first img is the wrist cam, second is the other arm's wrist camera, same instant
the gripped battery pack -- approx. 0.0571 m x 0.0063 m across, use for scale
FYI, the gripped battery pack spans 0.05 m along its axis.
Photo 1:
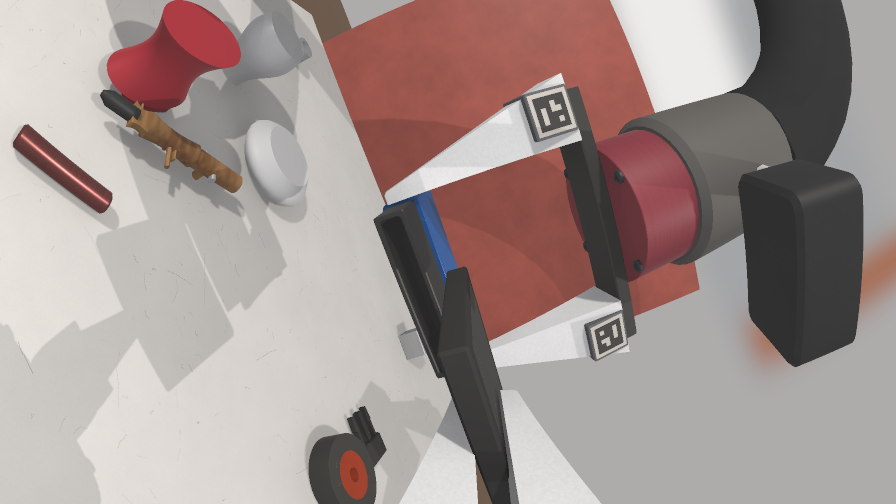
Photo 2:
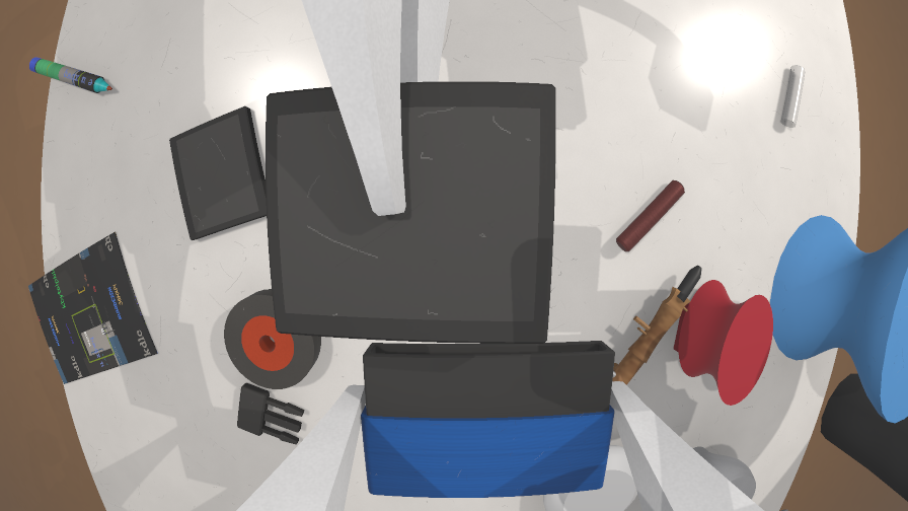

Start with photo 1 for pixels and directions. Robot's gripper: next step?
Swing the gripped battery pack's rear end 5° left and 4° to the far side, pivoting on its leading end. Turn it 2° counterclockwise, as seen from its rear end. Shift the gripped battery pack 23 mm left and 8 mm to the near side. Then slide it straight in.
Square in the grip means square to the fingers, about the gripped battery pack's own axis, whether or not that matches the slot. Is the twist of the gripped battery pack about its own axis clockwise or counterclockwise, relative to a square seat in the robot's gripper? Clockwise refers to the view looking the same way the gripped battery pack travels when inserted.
Counterclockwise
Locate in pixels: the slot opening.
(420, 301)
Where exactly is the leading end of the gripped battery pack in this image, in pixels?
(481, 349)
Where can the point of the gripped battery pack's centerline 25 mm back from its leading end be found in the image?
(484, 394)
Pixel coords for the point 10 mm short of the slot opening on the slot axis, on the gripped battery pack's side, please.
(414, 314)
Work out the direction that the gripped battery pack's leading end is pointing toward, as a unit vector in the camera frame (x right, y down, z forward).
[0.02, -0.26, 0.97]
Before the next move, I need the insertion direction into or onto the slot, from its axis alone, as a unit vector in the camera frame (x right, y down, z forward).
[0.12, -0.30, 0.95]
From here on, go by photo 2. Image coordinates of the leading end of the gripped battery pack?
(406, 336)
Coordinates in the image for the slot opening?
(490, 349)
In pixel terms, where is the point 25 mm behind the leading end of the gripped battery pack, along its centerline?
(404, 214)
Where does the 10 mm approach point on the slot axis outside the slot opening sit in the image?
(491, 309)
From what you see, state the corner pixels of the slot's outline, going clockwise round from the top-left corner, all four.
(376, 344), (598, 342), (607, 349), (370, 352)
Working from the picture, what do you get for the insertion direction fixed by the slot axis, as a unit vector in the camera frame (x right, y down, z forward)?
[0.00, 1.00, 0.08]
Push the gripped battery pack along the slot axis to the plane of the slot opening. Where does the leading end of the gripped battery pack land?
(407, 370)
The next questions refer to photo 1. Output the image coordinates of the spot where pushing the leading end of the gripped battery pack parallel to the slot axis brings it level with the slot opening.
(482, 338)
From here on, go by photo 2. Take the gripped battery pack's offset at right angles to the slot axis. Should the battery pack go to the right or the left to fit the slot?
It should go to the right.
